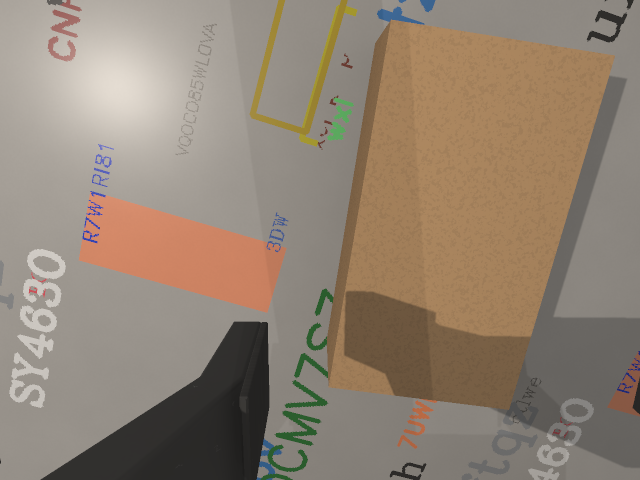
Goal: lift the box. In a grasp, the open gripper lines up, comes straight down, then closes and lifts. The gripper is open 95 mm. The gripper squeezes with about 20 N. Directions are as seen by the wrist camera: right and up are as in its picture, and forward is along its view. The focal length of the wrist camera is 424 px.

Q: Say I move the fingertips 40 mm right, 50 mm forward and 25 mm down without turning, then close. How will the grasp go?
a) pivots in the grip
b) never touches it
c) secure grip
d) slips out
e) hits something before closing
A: b
